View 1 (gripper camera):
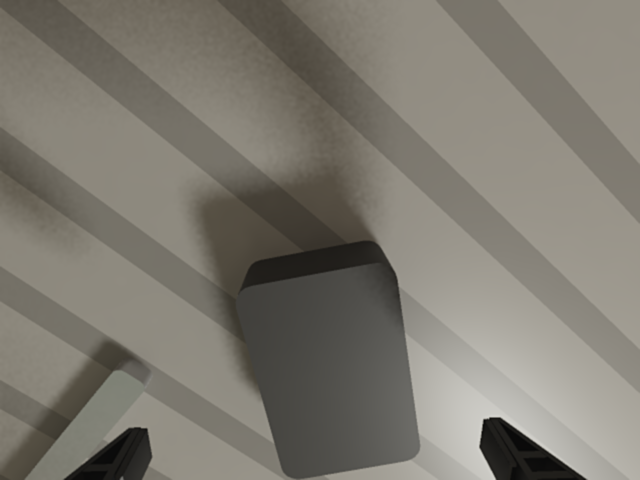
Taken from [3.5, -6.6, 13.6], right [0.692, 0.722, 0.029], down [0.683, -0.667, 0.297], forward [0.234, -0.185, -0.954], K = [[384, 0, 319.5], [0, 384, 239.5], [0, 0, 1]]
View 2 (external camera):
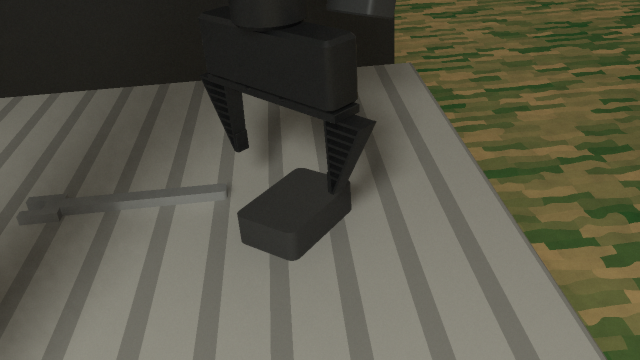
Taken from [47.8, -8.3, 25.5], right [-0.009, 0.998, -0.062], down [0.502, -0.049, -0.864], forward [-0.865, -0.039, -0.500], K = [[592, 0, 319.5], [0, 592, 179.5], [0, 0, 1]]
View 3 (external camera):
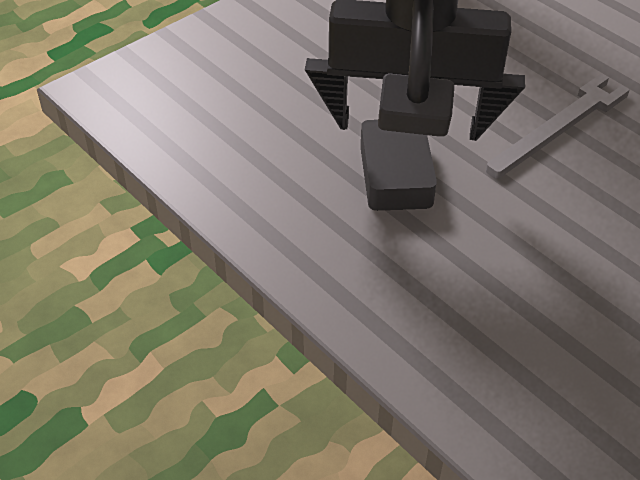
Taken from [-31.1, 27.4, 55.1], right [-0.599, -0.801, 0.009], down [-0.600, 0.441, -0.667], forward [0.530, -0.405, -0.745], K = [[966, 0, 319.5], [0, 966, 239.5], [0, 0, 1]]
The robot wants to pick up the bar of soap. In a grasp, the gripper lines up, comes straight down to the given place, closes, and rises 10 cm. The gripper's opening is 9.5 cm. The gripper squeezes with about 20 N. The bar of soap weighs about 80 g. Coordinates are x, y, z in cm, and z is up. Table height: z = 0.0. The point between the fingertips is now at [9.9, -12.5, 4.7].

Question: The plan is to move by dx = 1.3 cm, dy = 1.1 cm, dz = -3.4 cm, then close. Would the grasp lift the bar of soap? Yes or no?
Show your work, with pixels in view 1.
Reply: Open fingertips: [233, 372] and [486, 366]
Their height above the table: 1.3 cm
Way in: clear.
The fingers overlap it by 1.1 cm from their tips.
Width at the pads: 5.4 cm
Once gripped, the pads press on it about 10° from head-on.
Weight: about 80 g
Center of mass: [332, 360], 0.3 cm horizontally from the middle of where it's gripped
The pads can hold that.
Answer: Yes

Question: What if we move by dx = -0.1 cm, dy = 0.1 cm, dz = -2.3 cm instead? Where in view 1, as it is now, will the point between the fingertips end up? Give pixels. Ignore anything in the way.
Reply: [317, 381]

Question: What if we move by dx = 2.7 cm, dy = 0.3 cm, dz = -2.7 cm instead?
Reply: [371, 415]

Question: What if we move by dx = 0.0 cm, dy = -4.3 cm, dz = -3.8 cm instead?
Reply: [238, 424]

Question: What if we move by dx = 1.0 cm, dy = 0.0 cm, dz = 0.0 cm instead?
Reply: [339, 455]

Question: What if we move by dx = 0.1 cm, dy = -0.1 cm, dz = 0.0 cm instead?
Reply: [316, 440]

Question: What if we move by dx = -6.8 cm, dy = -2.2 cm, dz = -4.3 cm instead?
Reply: [141, 273]
